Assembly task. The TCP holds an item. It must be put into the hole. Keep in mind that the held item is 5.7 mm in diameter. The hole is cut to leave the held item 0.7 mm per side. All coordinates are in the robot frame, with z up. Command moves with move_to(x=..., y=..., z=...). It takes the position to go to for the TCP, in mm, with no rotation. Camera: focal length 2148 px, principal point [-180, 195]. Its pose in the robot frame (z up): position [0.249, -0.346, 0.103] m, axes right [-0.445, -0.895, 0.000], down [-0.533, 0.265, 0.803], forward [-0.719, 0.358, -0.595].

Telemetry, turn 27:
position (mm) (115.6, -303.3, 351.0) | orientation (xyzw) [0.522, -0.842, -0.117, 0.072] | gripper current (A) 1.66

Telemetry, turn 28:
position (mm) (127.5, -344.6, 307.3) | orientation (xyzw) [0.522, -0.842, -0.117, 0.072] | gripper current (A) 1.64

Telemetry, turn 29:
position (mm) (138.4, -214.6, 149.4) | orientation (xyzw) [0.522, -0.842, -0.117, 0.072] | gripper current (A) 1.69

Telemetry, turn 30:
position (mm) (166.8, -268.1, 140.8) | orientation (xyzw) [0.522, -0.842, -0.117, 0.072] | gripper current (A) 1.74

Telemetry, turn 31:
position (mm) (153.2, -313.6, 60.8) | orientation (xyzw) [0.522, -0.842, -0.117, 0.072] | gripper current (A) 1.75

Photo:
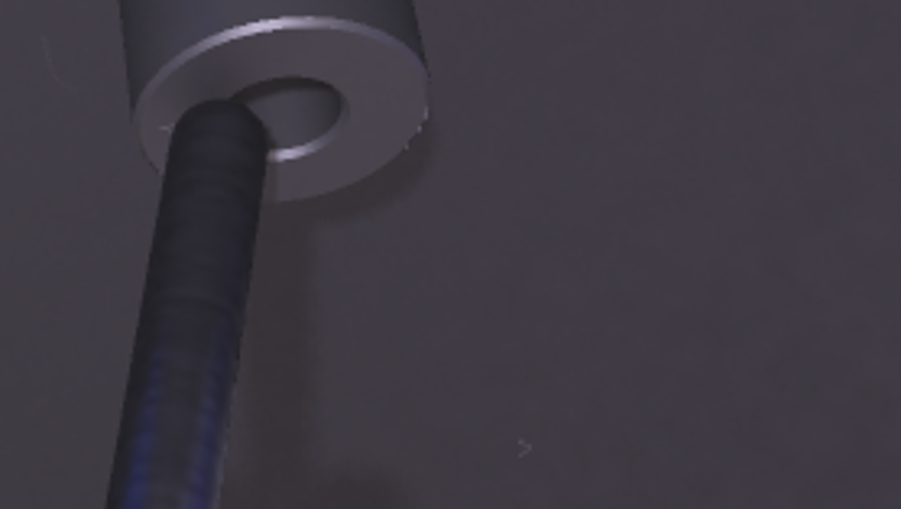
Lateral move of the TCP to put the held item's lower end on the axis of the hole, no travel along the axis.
move_to(x=150.6, y=-316.3, z=60.8)
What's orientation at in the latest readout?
[0.522, -0.842, -0.117, 0.072]
